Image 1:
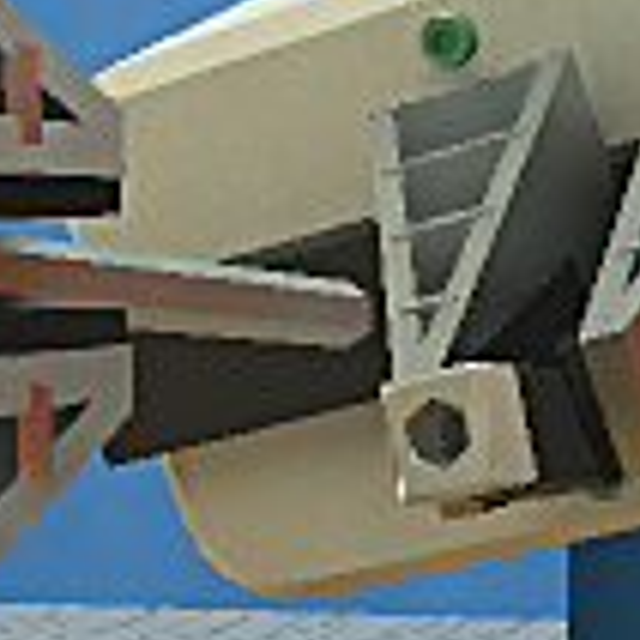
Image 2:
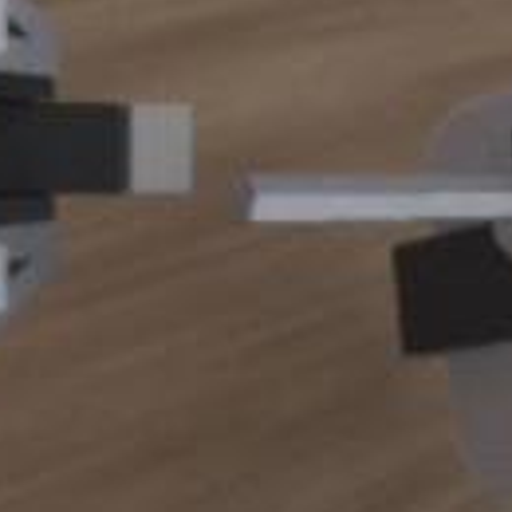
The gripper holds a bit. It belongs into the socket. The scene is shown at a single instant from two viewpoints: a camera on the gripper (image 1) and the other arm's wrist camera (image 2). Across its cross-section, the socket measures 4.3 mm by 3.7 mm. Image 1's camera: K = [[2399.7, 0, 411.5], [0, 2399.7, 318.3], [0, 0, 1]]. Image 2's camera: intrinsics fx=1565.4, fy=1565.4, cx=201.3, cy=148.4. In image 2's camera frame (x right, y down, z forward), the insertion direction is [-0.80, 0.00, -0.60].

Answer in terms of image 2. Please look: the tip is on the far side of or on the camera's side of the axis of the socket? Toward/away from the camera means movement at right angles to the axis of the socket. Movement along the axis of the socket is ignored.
Camera's side
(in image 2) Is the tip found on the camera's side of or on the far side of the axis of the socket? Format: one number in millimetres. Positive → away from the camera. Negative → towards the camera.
-8
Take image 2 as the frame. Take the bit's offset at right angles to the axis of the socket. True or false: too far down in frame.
True
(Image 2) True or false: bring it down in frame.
False
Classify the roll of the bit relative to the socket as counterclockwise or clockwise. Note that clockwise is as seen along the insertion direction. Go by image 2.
Clockwise
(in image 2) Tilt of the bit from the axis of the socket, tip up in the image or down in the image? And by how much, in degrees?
Up, 1 deg
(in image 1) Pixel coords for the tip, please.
[348, 315]
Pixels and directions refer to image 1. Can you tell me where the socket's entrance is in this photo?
[436, 433]
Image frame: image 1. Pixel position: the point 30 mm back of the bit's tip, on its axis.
[61, 282]
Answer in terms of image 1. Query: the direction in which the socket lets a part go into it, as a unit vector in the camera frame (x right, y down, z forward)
[0.43, 0.05, 0.90]
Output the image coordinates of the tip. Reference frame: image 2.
[238, 201]
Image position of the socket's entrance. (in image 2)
[166, 148]
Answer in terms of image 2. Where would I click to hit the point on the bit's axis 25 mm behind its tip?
[476, 198]
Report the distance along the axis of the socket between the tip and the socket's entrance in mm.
1 mm
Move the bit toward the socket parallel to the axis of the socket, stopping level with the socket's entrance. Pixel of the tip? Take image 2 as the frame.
[231, 201]
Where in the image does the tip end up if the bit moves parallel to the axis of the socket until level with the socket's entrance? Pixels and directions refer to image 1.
[353, 315]
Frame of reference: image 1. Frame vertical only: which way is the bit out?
Toward the top
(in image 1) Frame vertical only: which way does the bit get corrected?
Toward the bottom
